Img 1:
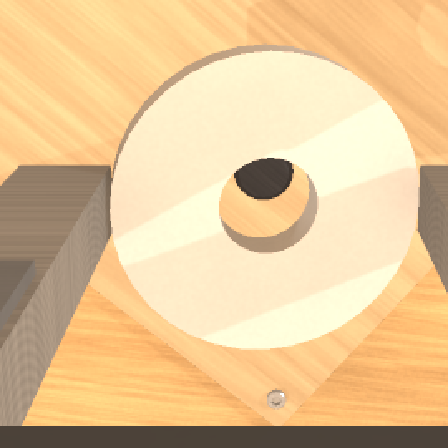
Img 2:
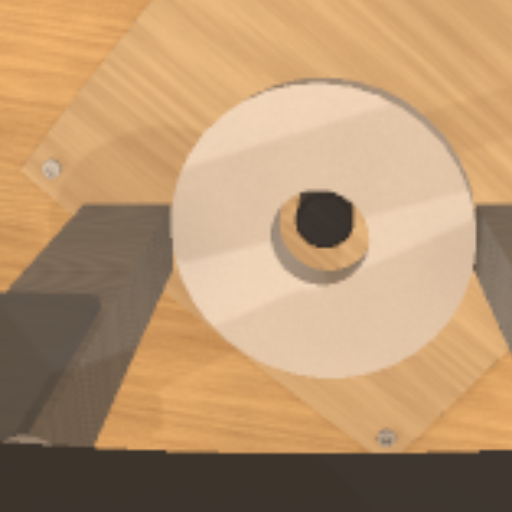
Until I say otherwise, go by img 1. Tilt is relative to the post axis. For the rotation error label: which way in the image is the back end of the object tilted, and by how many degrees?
Right, 7°
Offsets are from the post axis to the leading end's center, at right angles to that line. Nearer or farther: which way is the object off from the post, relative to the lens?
Farther
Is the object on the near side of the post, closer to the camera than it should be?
No
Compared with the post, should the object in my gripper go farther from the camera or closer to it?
It should go closer to the camera.
